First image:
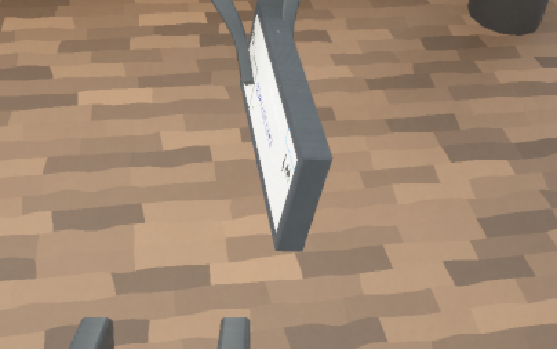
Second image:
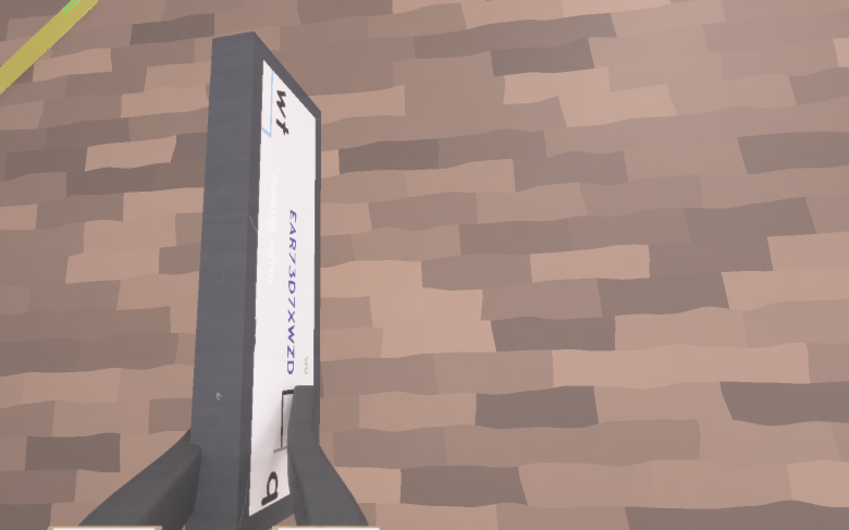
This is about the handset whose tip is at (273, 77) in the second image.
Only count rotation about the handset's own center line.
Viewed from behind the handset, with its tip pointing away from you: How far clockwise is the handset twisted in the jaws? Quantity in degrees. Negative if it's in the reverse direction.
-17
